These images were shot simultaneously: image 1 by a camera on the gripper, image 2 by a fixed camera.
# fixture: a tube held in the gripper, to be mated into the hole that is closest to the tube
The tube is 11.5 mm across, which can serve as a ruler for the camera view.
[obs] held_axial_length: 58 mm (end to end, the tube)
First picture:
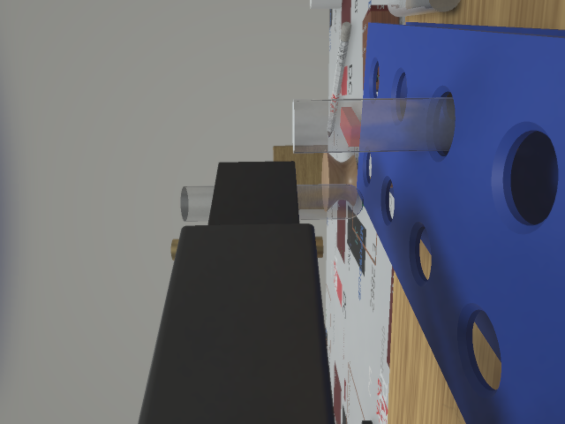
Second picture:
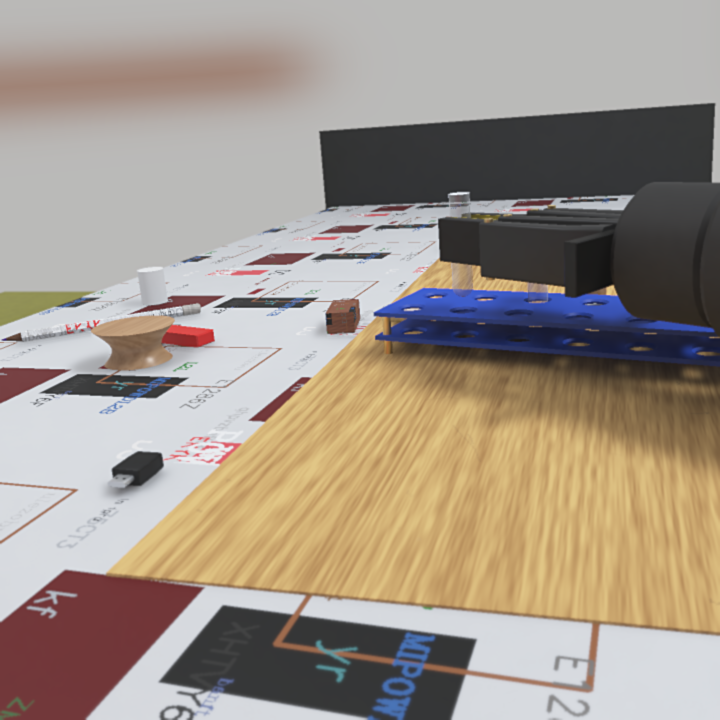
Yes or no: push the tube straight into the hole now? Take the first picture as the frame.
Yes. It's lined up and straight, so slide it straight in.
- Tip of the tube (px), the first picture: (363, 201)
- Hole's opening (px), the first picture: (387, 200)
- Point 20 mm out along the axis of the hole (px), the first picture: (326, 201)
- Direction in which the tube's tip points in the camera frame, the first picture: [1.00, -0.01, 0.01]
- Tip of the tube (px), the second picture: (463, 296)
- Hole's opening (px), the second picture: (463, 309)
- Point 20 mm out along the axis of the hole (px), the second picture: (462, 275)
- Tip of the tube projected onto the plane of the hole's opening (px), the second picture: (463, 309)
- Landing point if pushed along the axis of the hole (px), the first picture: (387, 201)
